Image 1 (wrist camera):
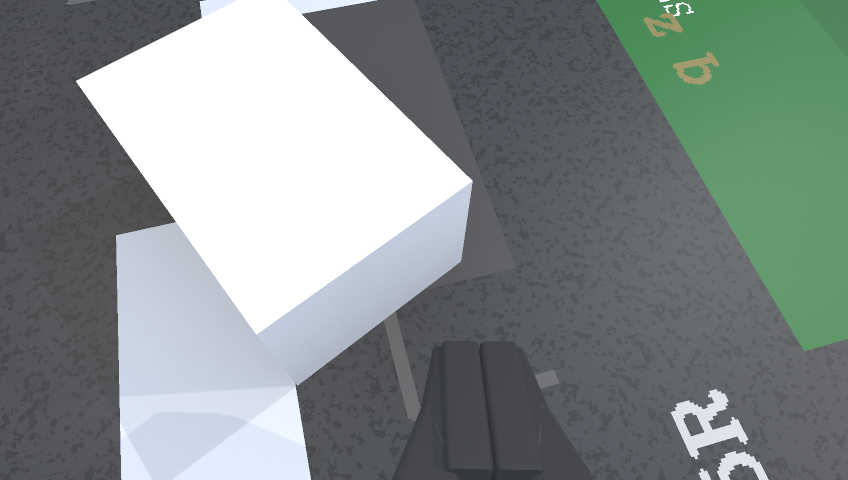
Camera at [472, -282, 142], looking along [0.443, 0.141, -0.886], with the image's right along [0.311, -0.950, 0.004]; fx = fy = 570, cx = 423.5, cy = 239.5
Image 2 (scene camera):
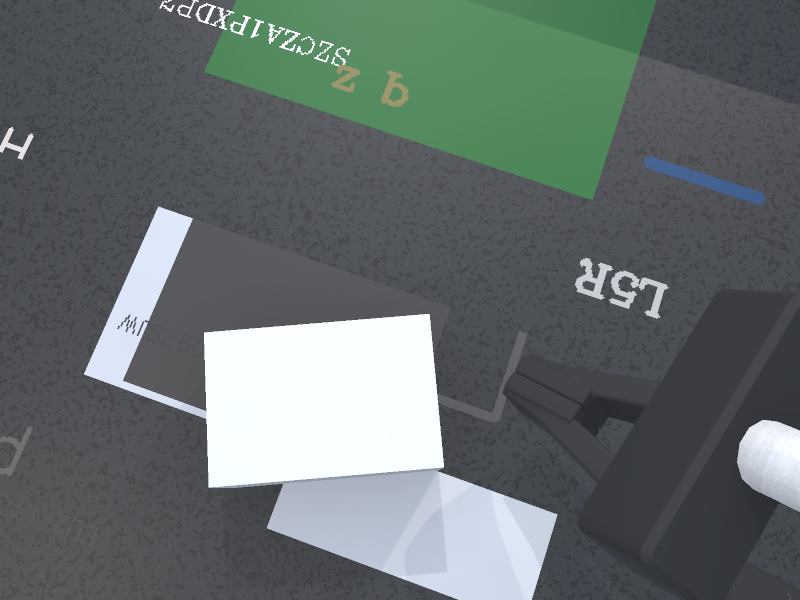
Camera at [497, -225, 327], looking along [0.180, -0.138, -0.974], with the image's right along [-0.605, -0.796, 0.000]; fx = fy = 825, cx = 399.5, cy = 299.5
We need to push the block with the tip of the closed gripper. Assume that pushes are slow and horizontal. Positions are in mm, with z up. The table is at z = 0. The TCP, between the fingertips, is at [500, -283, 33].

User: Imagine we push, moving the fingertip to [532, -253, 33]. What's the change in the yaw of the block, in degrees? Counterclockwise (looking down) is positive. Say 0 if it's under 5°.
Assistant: 8
